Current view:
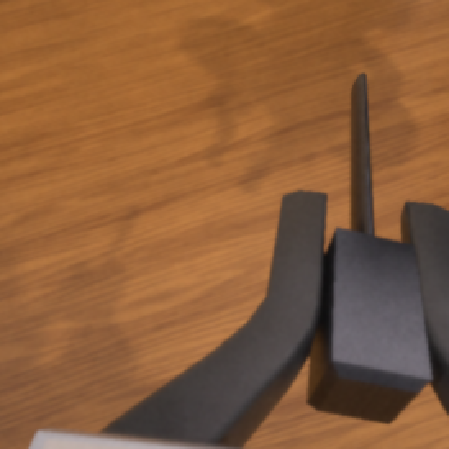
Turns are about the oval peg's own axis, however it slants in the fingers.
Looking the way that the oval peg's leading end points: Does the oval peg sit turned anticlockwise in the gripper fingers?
No
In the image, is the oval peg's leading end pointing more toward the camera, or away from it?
Away
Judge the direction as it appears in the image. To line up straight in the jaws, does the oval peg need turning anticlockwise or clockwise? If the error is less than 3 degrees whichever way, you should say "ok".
Anticlockwise
